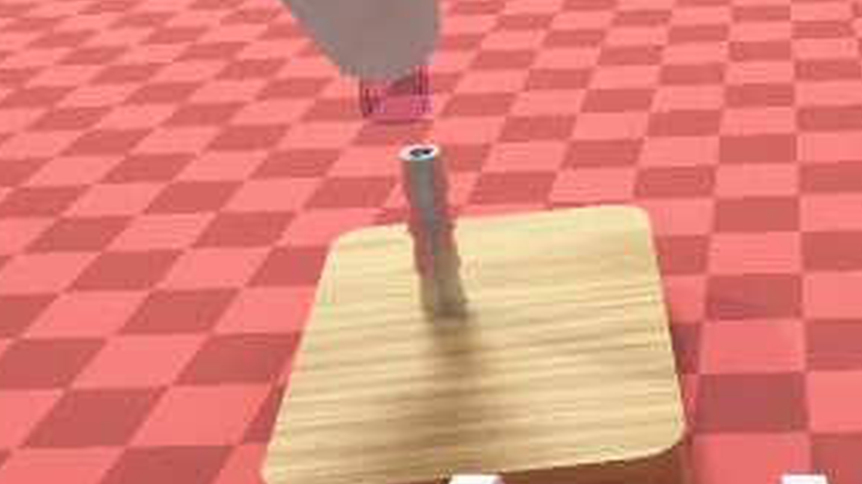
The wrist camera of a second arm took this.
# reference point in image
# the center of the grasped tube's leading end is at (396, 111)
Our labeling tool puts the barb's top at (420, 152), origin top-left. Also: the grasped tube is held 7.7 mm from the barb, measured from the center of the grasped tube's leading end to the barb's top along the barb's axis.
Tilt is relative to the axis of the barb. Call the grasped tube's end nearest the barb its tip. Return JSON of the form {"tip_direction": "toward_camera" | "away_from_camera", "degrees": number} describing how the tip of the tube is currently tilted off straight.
{"tip_direction": "away_from_camera", "degrees": 5}
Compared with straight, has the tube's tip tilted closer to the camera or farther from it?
Farther from the camera.
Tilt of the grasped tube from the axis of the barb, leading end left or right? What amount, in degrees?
3° left
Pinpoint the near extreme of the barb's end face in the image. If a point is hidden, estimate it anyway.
(421, 159)
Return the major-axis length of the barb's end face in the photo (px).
39
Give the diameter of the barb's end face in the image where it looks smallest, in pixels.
14
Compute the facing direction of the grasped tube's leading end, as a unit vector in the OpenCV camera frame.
[-0.02, 0.87, 0.50]
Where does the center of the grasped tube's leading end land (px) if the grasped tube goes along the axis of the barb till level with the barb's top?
(403, 155)
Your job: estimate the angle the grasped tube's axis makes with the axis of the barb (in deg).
6
